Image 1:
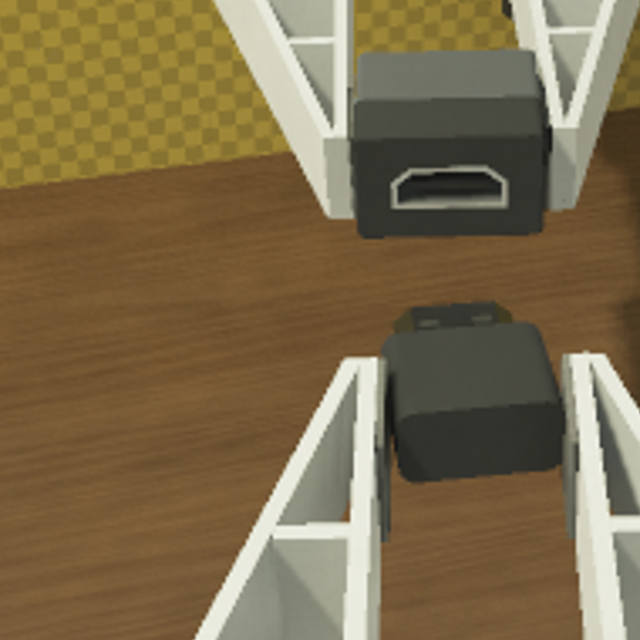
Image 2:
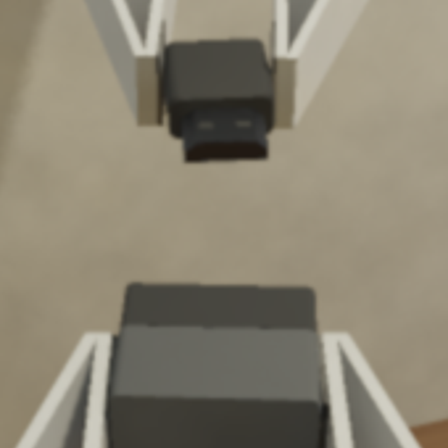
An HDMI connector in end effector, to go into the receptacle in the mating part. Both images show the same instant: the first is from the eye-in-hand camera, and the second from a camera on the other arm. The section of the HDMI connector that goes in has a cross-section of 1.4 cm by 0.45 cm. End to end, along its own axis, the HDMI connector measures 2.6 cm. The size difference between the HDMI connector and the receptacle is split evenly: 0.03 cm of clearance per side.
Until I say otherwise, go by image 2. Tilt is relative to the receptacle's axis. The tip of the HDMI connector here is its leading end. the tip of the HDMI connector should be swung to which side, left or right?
left
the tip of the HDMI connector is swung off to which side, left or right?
right
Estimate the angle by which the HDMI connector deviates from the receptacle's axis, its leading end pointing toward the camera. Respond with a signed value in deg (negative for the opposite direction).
-7.0
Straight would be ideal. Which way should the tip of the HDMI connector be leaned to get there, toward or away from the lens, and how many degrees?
Toward the lens, 7.0°
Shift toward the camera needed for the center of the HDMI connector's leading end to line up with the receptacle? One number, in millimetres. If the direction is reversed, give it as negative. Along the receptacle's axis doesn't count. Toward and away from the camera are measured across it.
-6
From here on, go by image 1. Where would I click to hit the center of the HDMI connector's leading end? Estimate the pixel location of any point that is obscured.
(451, 319)
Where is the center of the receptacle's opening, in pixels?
(449, 187)
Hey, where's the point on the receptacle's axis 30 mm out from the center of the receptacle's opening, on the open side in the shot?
(451, 318)
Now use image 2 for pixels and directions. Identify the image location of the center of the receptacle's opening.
(219, 330)
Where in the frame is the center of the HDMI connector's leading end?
(226, 151)
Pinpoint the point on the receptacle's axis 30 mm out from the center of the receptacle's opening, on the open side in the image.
(225, 214)
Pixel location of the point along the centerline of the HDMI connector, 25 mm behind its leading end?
(214, 64)
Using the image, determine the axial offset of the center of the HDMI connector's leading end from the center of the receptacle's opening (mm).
39 mm
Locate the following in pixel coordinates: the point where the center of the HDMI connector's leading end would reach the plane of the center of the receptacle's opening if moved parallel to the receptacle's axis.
(219, 294)
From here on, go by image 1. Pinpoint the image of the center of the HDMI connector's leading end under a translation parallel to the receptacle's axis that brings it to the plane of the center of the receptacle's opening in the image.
(448, 148)
